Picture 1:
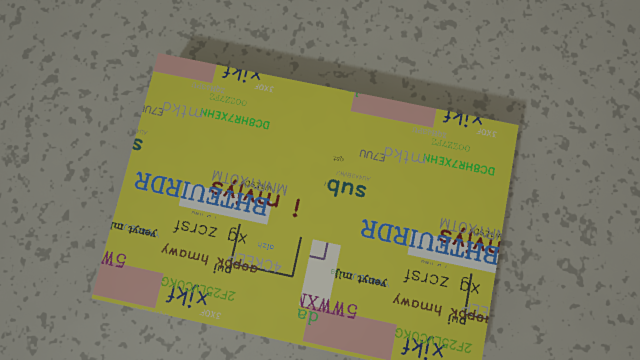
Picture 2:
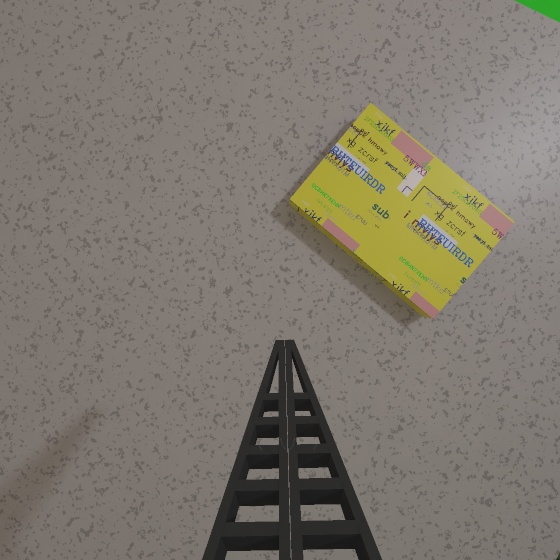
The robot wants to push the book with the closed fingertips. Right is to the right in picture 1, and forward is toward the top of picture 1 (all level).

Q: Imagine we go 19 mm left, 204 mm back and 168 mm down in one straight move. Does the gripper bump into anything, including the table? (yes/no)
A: yes
